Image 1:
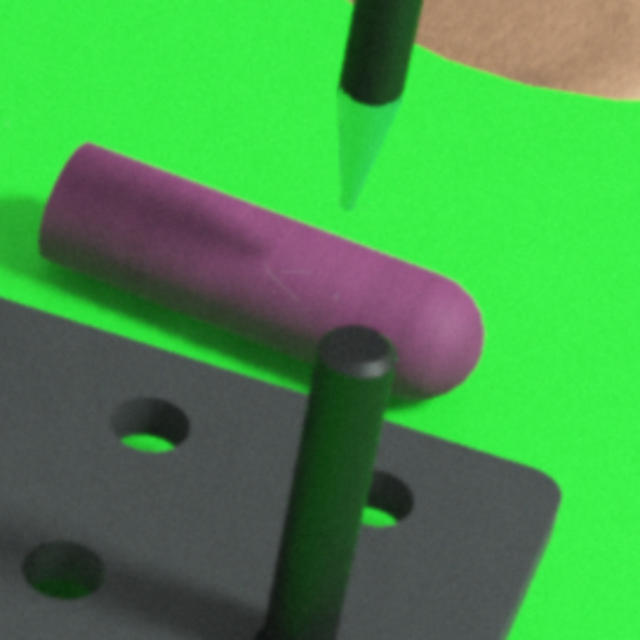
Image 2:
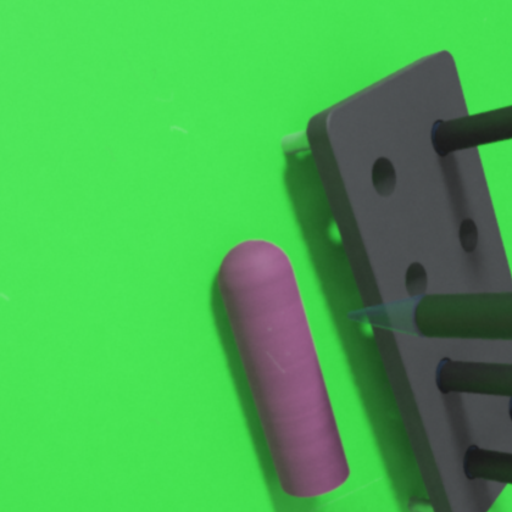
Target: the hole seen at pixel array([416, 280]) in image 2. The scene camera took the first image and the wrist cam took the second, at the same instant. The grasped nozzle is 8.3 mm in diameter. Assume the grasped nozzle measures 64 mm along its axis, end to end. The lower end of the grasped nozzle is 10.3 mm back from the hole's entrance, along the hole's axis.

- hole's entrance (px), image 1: (150, 423)
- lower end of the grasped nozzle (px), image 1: (346, 207)
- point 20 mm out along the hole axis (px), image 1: (168, 299)
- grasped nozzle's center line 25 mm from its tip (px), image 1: (379, 45)
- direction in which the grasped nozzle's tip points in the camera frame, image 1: [-0.04, 0.72, 0.70]
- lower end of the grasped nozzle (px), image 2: (349, 315)
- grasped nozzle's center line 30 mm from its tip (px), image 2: (482, 315)
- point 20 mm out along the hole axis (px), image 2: (490, 277)
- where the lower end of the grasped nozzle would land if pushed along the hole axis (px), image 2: (313, 315)
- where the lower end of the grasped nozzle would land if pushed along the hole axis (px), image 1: (334, 269)
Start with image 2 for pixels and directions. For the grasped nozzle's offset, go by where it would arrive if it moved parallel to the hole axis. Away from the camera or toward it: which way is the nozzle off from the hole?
toward
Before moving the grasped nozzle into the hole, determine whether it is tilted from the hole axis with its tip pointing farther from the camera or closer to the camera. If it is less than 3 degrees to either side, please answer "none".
none
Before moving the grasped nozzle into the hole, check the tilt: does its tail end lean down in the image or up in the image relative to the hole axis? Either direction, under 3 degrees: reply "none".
none
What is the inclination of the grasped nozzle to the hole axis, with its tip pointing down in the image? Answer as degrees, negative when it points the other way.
0
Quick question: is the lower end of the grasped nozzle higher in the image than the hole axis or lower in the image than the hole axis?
lower
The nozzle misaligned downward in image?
Yes
